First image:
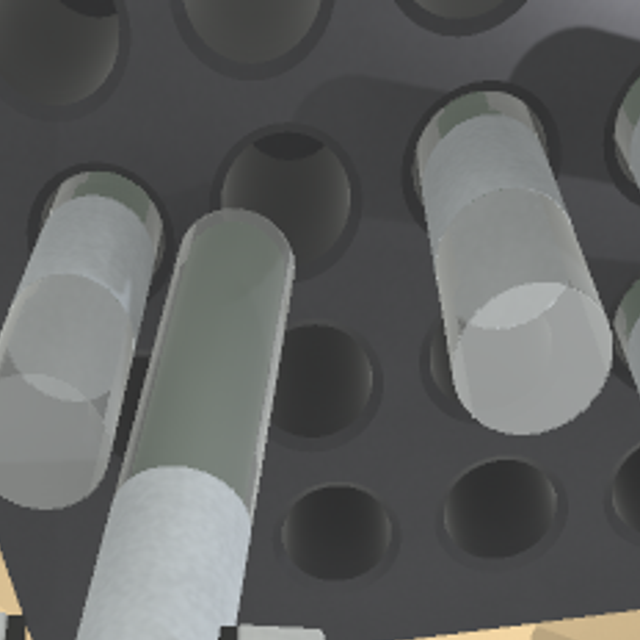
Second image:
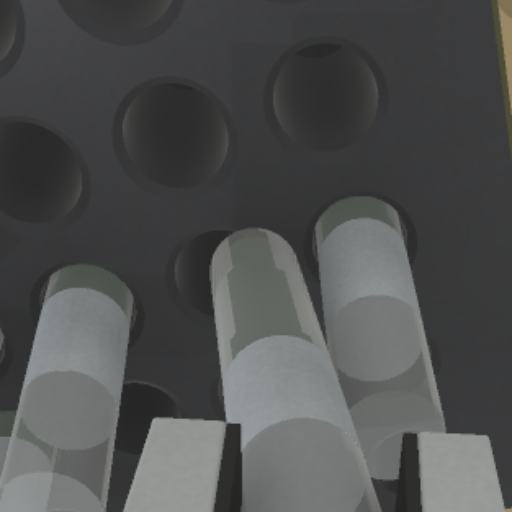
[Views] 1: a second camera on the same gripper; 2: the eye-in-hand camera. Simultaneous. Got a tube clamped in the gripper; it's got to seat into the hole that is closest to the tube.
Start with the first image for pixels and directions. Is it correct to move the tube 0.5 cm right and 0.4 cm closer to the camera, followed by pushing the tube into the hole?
No. Tilt the tube's rear end 4° right and 10° closer to the camera, pivoting on its tip. Then make that move, and push it straight in.
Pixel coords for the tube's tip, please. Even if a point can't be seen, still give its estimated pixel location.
[237, 260]
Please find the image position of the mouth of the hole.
[285, 206]
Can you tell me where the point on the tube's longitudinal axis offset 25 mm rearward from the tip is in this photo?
[206, 404]
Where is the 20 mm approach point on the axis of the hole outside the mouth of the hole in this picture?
[282, 278]
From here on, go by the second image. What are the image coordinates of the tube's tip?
[254, 271]
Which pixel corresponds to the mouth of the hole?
[222, 279]
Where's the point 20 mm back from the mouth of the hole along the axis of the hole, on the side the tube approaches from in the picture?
[221, 353]
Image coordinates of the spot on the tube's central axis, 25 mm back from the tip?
[268, 334]
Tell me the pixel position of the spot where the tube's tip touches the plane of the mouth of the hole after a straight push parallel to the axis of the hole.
[254, 253]
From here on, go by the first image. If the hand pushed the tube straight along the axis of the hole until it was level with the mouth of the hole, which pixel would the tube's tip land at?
[239, 242]
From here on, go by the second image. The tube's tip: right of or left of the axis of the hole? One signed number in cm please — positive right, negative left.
0.5
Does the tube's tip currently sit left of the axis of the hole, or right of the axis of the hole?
right
